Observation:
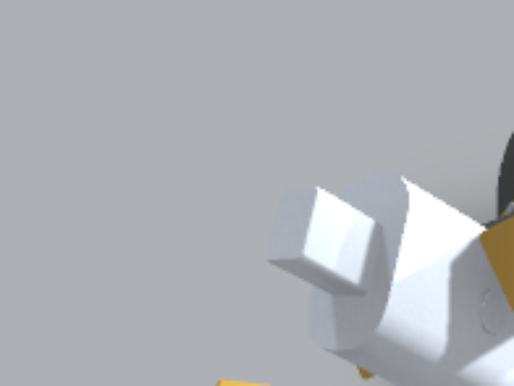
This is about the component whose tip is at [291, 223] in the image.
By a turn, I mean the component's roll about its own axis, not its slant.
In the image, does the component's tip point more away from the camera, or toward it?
Toward
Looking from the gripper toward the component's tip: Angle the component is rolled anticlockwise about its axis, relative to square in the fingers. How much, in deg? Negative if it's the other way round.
23
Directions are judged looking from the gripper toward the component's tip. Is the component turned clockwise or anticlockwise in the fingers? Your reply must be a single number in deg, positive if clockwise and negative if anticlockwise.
-23
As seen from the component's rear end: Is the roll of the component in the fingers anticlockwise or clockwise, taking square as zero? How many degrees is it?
Anticlockwise, 23°
